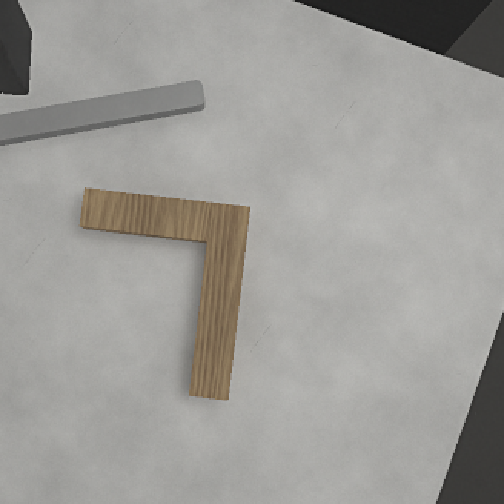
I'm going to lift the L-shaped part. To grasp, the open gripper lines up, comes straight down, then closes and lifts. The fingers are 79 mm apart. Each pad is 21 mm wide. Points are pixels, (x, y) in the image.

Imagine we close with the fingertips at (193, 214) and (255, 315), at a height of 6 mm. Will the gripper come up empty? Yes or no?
Yes
